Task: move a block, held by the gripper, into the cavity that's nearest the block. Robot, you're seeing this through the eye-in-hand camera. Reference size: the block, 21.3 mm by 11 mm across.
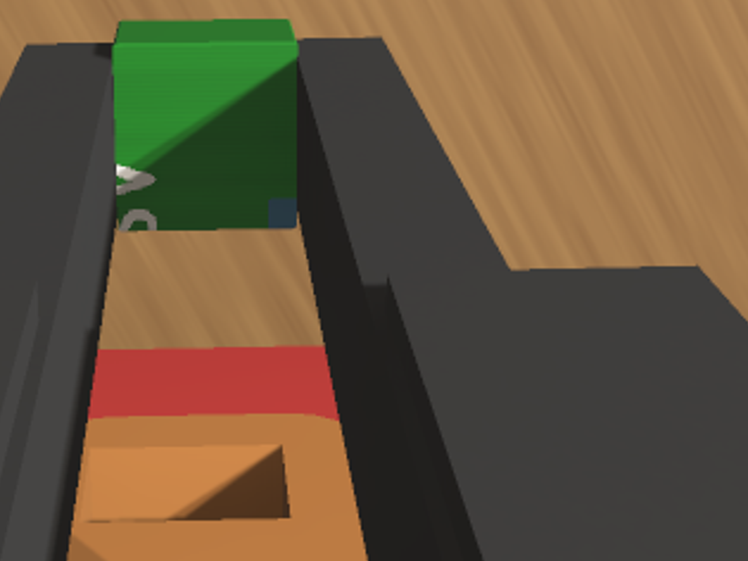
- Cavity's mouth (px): (185, 481)
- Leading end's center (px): (206, 212)
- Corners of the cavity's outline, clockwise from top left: (89, 448), (282, 444), (290, 518), (79, 523)
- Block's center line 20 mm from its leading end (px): (204, 56)
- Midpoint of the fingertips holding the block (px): (205, 111)
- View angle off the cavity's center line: 55.5°
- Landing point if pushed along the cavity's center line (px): (210, 471)
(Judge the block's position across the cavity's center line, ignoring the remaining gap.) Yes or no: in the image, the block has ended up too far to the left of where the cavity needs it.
No
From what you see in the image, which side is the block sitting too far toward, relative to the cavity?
The right
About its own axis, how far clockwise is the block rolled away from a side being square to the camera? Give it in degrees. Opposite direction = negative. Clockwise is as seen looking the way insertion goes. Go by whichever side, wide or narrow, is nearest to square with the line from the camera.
-0.3
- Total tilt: 0.2°
